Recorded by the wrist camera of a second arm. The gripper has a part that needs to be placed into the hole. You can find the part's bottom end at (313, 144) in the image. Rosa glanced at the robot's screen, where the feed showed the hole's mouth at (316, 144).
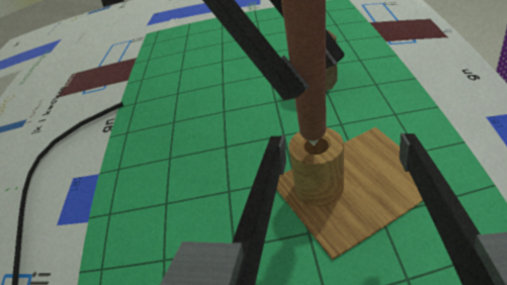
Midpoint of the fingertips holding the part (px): (315, 78)
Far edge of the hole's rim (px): (315, 135)
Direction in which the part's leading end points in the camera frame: [0.01, 0.41, 0.91]
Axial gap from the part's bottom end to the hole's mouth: 2.4 mm
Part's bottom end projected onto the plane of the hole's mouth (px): (314, 147)
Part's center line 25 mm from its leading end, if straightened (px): (310, 107)
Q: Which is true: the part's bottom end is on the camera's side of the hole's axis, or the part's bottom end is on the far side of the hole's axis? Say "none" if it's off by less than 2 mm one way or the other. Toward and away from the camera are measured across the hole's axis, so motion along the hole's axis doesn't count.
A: Camera's side
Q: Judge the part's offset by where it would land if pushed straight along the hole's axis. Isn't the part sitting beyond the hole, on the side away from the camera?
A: No
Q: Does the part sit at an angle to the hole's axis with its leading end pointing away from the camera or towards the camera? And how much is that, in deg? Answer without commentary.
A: Away, 22°
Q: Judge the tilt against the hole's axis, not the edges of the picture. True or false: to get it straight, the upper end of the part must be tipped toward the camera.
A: False
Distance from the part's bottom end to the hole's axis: 2.9 mm
